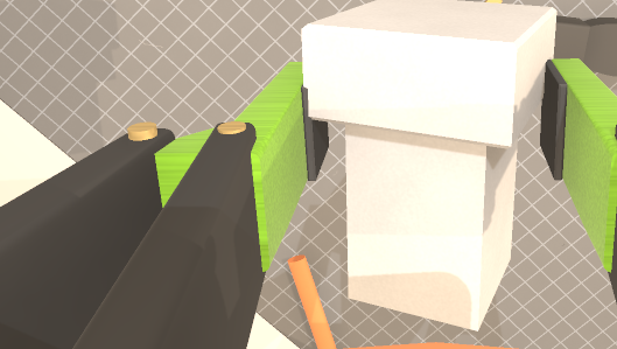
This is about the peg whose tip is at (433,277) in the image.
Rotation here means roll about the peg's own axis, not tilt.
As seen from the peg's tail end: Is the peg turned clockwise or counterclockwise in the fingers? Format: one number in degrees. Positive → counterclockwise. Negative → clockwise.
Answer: -20
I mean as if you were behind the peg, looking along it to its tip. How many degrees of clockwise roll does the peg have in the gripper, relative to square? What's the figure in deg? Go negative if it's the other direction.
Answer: 20
